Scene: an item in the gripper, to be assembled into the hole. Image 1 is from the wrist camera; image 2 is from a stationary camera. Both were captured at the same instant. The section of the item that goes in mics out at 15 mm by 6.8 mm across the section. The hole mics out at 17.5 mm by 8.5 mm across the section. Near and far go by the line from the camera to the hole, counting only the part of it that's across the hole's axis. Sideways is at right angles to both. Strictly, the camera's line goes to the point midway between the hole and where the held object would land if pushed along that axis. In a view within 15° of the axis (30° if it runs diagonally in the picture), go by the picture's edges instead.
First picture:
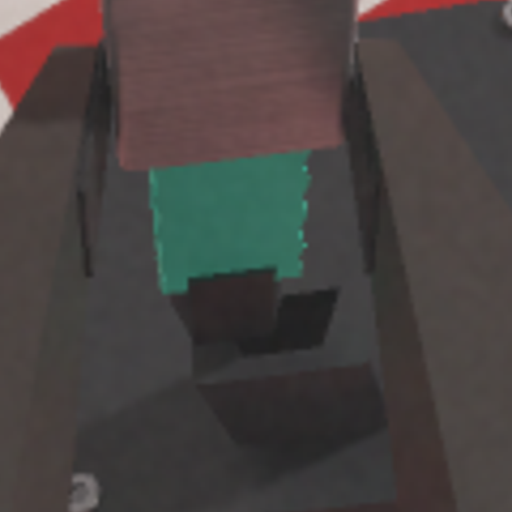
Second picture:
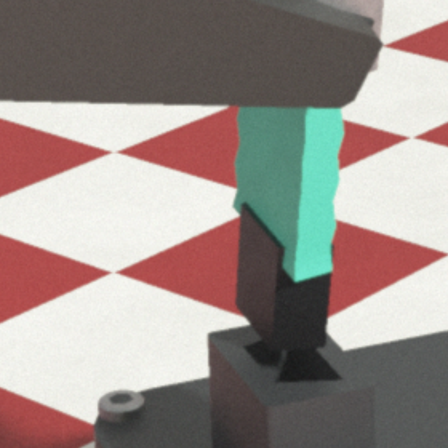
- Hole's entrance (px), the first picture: (278, 324)
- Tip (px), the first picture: (230, 318)
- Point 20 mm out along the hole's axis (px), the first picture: (239, 250)
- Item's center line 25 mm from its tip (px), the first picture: (228, 219)
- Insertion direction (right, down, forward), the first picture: [0.22, 0.59, 0.78]
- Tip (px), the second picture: (275, 323)
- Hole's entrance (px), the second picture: (288, 358)
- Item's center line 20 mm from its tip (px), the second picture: (283, 200)
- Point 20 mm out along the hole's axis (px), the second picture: (284, 216)
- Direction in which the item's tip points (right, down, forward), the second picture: [-0.09, 0.83, 0.55]
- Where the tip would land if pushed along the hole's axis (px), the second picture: (276, 340)
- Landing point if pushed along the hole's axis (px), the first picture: (235, 327)
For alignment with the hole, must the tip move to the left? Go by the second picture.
No
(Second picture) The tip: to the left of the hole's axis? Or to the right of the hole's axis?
Left
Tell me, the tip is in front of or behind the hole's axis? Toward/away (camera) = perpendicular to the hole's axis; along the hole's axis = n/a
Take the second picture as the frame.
Behind
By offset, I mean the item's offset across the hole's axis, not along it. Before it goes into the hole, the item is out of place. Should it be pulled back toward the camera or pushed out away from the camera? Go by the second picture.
Pulled back
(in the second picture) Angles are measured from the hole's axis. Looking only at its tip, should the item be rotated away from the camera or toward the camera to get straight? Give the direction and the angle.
Toward the camera, 14°
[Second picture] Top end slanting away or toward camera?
toward
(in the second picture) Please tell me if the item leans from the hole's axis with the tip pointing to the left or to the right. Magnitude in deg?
4° left
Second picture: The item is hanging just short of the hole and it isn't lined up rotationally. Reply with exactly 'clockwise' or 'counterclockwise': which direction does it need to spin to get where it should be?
clockwise
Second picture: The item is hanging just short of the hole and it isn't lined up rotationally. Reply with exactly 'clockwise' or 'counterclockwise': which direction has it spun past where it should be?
counterclockwise
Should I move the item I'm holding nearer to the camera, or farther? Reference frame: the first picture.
I should move it nearer.
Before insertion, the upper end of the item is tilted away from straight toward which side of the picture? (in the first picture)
Right
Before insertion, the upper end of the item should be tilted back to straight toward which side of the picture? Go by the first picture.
Left
